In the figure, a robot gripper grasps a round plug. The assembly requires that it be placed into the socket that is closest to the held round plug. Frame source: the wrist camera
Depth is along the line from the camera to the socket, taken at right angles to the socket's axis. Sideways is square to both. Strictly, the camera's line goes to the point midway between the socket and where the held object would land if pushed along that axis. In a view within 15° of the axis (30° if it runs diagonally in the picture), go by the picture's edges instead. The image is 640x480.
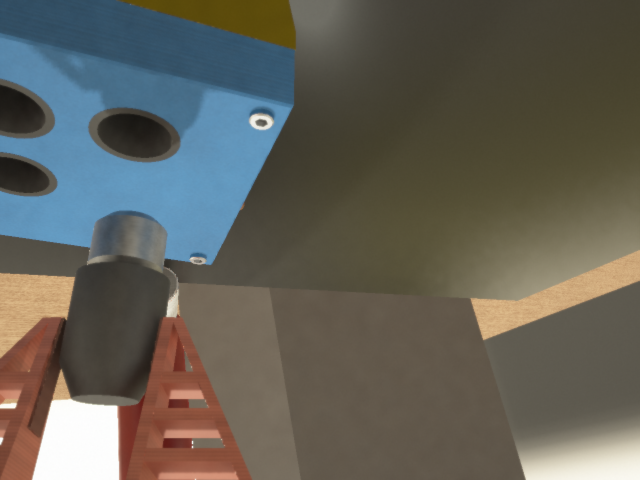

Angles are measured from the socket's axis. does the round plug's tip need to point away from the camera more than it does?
yes
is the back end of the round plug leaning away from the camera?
yes
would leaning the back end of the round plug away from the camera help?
no
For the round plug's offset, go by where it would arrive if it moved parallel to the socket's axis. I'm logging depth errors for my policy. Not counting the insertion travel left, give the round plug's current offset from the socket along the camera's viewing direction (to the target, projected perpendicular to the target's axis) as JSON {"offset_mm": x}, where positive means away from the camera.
{"offset_mm": 7.9}
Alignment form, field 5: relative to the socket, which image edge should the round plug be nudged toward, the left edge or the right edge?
Left edge
